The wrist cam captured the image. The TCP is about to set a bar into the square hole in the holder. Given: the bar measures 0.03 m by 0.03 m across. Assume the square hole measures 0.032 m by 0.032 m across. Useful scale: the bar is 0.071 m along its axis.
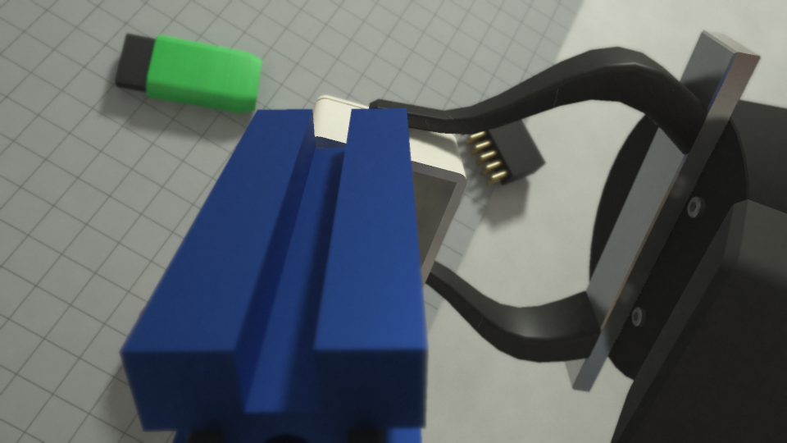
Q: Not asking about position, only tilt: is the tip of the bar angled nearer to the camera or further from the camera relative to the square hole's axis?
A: further
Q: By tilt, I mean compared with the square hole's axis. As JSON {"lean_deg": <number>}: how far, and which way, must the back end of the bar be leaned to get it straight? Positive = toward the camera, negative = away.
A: {"lean_deg": -4}
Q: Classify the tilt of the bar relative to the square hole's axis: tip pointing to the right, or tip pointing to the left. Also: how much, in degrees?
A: right, 1°
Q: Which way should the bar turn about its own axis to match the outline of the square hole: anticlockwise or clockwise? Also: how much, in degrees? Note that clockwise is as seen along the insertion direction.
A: clockwise, 17°
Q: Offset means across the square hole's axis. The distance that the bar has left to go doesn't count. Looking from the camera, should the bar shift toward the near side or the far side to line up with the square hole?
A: Far side
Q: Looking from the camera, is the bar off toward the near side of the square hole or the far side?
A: Near side
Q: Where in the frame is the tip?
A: (335, 176)
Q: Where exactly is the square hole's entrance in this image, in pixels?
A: (368, 223)
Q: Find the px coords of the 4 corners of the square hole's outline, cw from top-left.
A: (316, 146), (456, 182), (412, 289), (286, 261)
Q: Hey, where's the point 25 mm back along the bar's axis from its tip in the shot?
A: (325, 236)
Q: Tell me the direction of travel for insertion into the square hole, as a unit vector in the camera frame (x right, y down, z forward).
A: [-0.03, -0.55, 0.84]
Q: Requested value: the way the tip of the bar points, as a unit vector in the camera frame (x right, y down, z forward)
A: [-0.01, -0.49, 0.87]
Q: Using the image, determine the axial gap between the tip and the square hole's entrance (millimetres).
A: 4 mm
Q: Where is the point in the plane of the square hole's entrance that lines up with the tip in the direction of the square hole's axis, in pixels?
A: (336, 167)
